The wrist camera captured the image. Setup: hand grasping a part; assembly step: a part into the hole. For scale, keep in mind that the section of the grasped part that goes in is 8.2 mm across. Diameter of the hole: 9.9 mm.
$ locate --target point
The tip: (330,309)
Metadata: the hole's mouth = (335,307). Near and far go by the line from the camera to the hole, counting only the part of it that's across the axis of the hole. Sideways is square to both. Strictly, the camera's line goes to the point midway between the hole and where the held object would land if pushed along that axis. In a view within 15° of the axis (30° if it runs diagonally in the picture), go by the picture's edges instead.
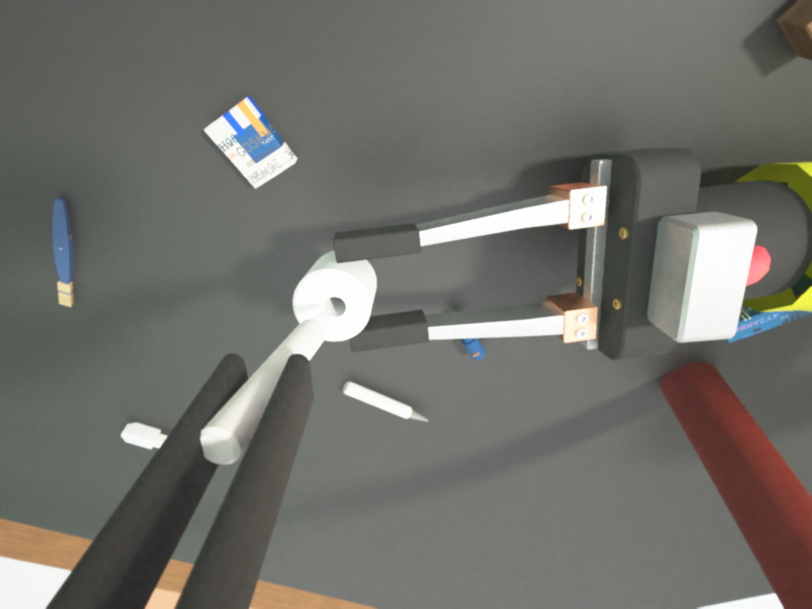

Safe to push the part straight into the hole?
No. Swing the part's back end 6.5 deg right and 3.5 deg to the near side, pivoting on its tip. Move the part 1.4 mm right and 2.3 mm to the far side. Then guide it straight in.
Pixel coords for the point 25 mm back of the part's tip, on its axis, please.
(309,335)
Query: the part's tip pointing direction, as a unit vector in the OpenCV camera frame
[0.14, -0.36, 0.92]
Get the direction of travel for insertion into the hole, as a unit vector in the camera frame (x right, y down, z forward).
[0.01, -0.36, 0.93]
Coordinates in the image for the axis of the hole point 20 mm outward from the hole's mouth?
(326,325)
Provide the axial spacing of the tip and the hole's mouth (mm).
9.8
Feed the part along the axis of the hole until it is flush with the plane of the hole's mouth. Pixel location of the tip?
(334,301)
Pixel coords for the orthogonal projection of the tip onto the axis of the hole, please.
(331,315)
